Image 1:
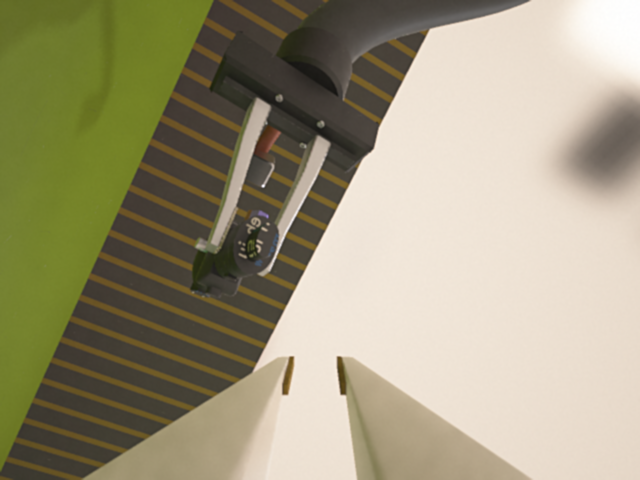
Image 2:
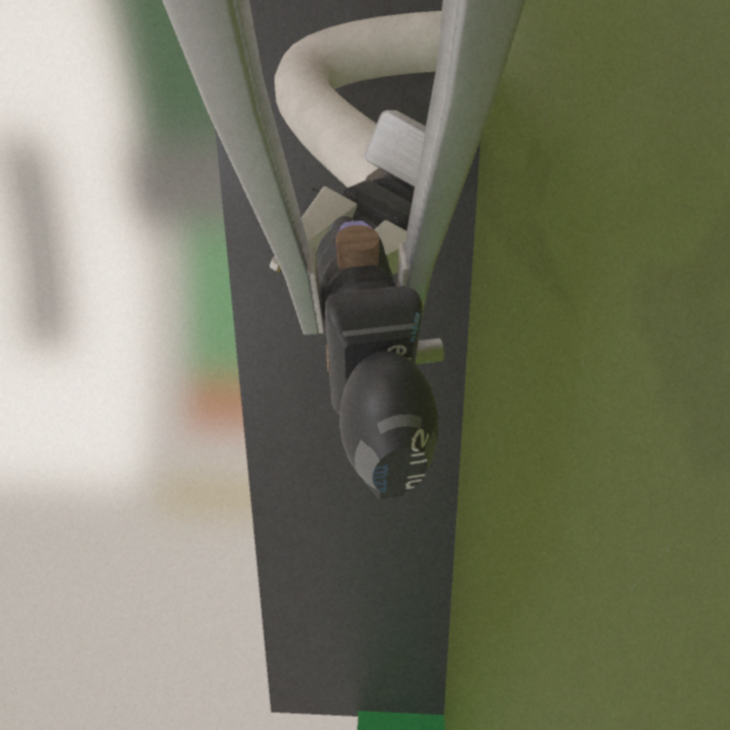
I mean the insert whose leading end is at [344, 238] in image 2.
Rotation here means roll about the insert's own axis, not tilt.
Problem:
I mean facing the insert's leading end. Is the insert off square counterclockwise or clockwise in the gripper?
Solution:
counterclockwise
